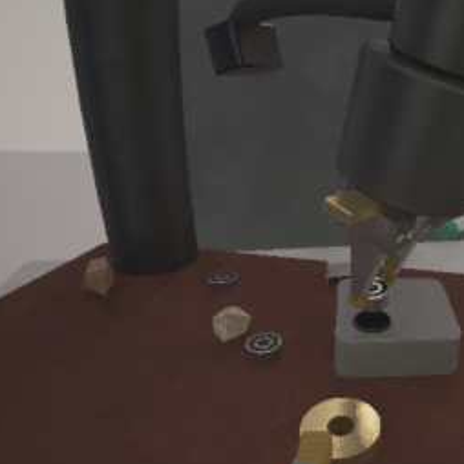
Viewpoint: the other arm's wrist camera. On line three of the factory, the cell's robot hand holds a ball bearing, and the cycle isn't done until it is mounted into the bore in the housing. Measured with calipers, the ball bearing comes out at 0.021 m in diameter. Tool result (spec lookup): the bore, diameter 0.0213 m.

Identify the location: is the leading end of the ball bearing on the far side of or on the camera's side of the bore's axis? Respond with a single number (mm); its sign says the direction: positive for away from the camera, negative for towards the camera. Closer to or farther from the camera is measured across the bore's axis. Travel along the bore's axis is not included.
0.1

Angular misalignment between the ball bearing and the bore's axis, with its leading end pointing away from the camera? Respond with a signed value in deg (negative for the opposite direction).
8

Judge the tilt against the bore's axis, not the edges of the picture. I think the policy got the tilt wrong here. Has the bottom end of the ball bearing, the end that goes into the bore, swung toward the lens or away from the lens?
away
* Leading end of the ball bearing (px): x=373, y=300
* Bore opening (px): x=372, y=319
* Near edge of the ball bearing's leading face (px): x=373, y=311
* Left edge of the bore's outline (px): x=355, y=318
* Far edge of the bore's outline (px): x=372, y=310
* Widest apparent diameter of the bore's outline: 35 px
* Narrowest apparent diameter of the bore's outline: 19 px
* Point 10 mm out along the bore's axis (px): x=373, y=305
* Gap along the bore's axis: 13.1 mm
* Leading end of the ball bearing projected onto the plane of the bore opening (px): x=372, y=319
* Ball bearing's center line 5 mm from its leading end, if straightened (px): x=373, y=293
